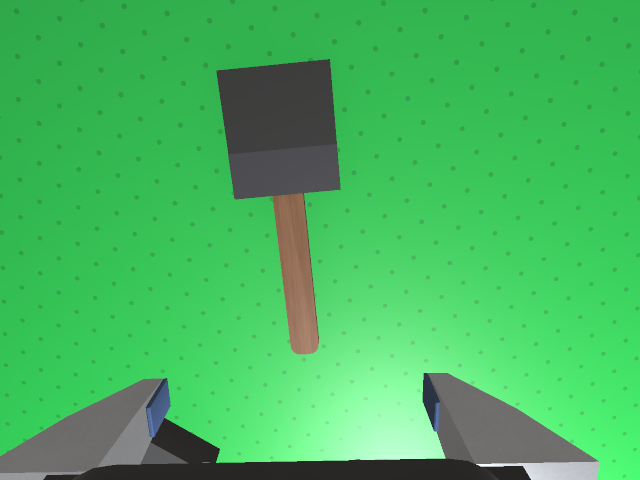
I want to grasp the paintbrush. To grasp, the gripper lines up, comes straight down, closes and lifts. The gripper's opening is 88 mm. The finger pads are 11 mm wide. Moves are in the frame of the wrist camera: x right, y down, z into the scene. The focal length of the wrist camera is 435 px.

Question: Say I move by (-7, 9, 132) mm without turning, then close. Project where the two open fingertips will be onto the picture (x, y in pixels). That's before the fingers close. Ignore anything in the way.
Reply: (229, 334) and (364, 332)

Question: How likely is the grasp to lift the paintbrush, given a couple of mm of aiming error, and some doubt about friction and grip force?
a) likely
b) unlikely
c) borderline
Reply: a
